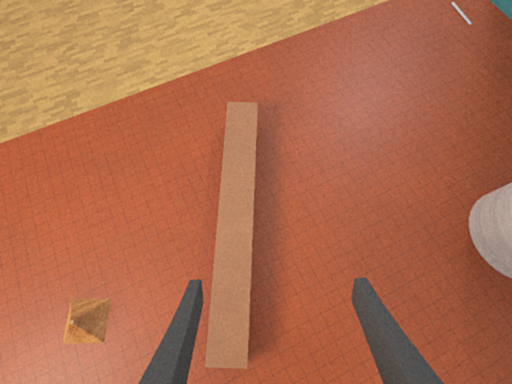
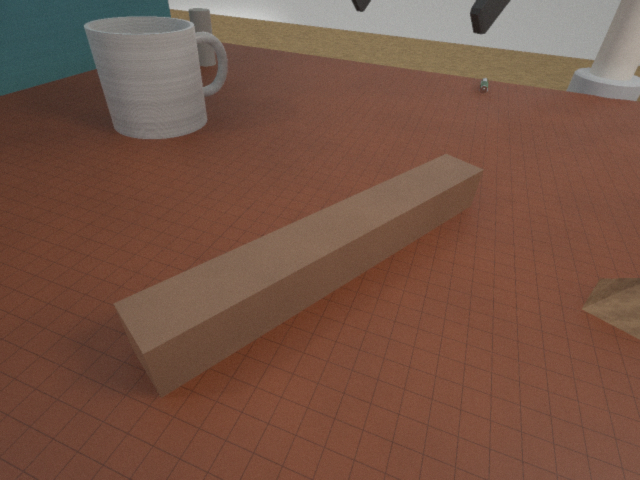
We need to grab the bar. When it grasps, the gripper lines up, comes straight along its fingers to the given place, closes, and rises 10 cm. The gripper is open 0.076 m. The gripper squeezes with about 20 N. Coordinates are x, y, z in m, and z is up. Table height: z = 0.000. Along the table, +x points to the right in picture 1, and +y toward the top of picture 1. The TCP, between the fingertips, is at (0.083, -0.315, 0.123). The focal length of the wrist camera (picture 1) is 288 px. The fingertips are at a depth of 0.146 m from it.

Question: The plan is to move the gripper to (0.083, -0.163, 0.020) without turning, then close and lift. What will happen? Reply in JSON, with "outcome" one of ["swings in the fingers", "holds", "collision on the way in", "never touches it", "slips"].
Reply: {"outcome": "collision on the way in"}

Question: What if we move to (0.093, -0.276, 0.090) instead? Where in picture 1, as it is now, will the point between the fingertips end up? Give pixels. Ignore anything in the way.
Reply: (288, 229)

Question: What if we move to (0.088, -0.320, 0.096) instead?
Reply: (284, 299)
